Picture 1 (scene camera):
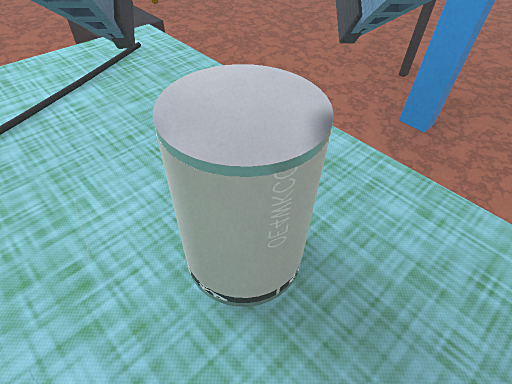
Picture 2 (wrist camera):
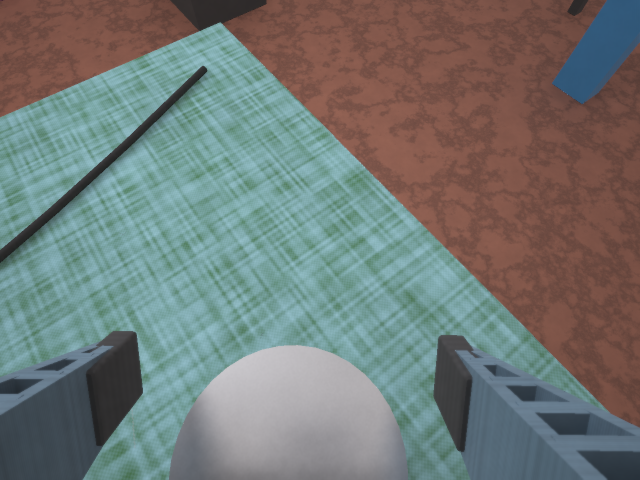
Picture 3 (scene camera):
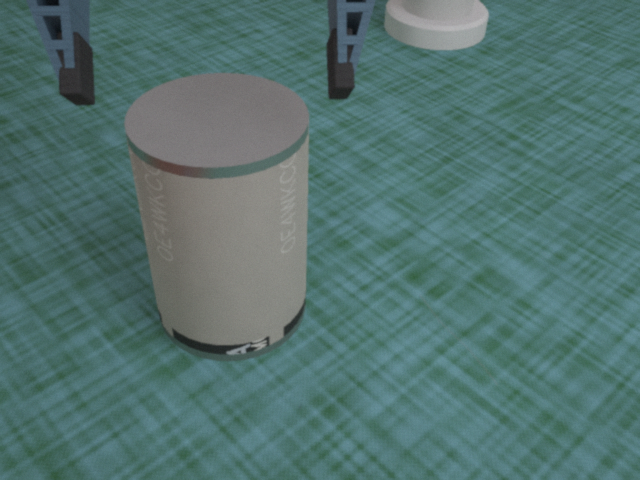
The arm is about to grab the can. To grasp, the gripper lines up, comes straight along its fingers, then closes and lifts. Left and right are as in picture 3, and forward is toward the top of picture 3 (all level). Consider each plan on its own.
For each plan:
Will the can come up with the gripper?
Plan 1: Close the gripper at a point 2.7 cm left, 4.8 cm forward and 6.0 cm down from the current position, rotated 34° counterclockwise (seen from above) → No
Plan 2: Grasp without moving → No
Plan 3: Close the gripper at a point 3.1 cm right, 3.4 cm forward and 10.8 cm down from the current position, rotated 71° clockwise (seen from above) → No
